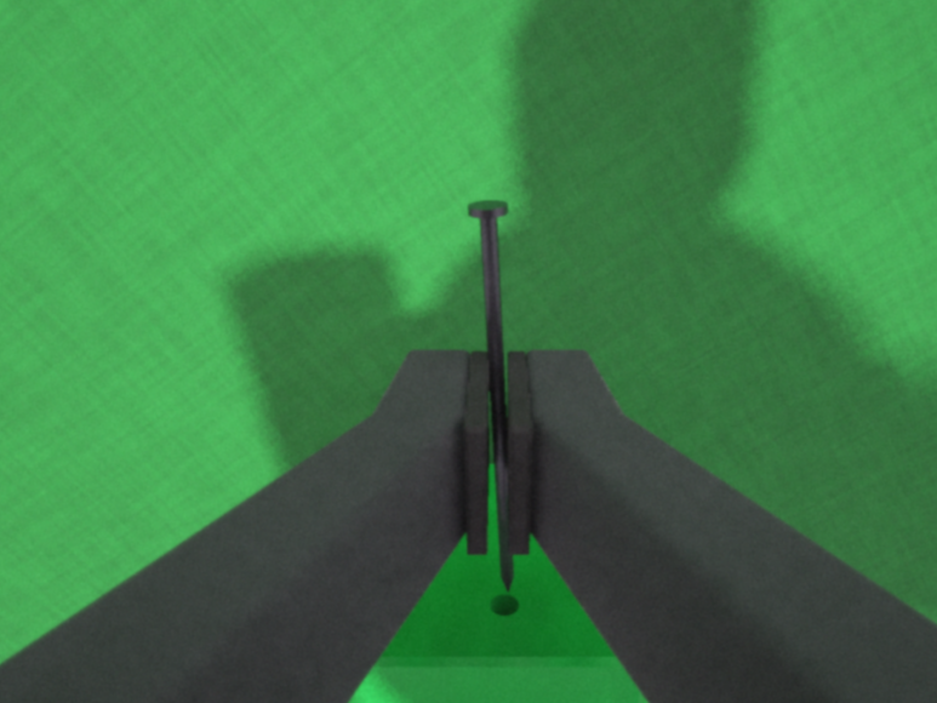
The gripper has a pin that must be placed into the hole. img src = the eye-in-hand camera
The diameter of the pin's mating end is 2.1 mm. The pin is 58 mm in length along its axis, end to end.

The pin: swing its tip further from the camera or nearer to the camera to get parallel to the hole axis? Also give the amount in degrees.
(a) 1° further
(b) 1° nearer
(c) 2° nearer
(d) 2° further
c
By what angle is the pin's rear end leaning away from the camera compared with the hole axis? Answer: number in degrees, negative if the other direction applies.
-2
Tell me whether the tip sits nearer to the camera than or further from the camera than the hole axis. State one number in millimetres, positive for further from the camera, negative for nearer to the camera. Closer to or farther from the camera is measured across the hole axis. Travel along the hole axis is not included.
2.6
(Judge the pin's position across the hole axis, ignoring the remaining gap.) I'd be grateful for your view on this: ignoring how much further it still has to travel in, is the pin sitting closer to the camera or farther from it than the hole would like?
farther
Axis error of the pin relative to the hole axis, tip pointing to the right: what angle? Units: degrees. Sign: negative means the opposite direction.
3
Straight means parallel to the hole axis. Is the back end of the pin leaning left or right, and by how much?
Left, 3°
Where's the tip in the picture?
(508, 591)
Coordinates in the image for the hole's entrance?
(504, 604)
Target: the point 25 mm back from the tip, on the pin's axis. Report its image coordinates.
(500, 452)
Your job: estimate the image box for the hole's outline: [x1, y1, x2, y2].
[489, 594, 519, 615]
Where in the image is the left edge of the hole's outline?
(489, 604)
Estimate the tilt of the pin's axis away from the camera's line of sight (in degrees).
46
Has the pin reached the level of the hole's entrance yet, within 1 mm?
Yes
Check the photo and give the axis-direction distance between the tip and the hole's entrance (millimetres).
0.2
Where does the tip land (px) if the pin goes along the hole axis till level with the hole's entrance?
(508, 592)
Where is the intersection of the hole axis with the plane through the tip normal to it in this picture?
(504, 604)
